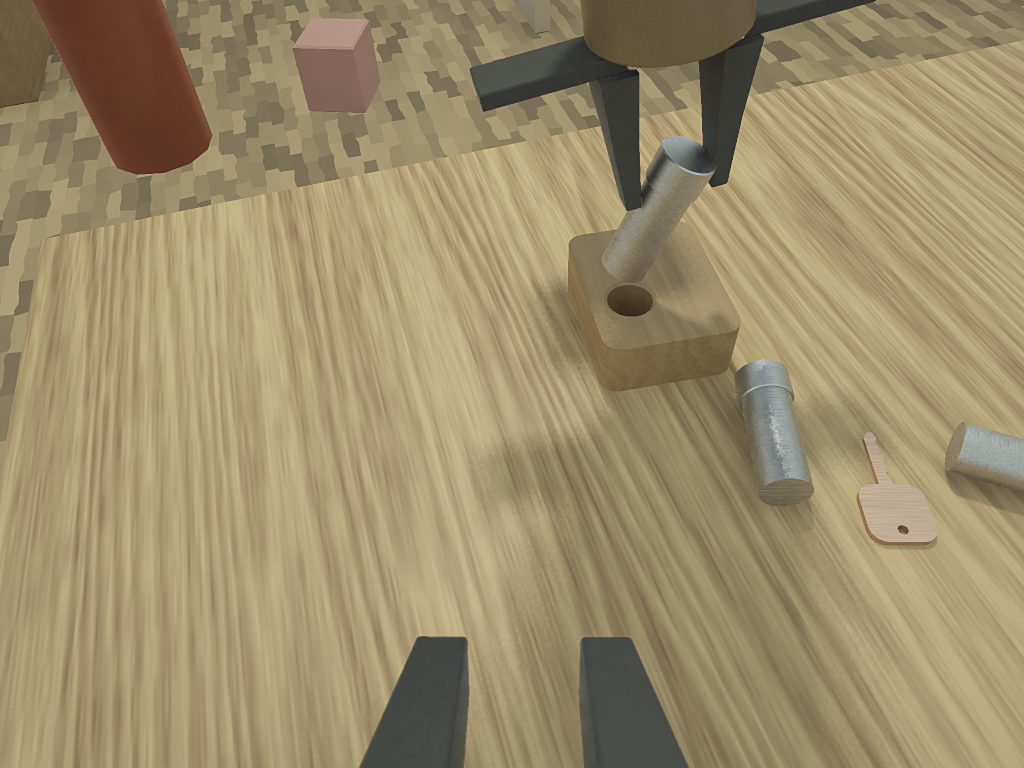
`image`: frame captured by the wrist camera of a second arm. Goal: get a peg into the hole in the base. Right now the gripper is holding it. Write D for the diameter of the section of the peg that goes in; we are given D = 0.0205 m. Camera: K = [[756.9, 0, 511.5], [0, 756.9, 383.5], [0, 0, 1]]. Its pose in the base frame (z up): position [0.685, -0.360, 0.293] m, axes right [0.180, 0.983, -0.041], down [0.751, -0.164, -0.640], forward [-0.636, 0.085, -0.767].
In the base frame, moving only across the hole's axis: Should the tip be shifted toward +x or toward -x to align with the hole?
+x
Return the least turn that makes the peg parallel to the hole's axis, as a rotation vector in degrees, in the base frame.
[20, -5, 0]
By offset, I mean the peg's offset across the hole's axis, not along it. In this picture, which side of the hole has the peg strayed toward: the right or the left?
It has strayed toward the left.
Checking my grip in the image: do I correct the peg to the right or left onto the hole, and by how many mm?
Right, 4.3 mm
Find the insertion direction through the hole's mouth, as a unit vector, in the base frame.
[0.00, 0.00, -1.00]
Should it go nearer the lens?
Yes
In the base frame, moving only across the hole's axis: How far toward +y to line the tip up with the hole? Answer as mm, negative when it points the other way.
3.6
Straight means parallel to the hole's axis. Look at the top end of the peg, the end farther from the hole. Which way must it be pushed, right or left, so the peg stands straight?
Left
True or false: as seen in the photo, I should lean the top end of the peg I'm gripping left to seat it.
True
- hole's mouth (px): [630, 298]
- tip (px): [623, 265]
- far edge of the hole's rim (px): [631, 282]
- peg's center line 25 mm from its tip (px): [649, 222]
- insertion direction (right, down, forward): [0.04, 0.64, 0.77]
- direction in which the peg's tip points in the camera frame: [-0.31, 0.59, 0.75]
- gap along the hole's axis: 17.7 mm
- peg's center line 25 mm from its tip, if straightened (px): [628, 219]
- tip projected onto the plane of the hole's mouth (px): [620, 295]
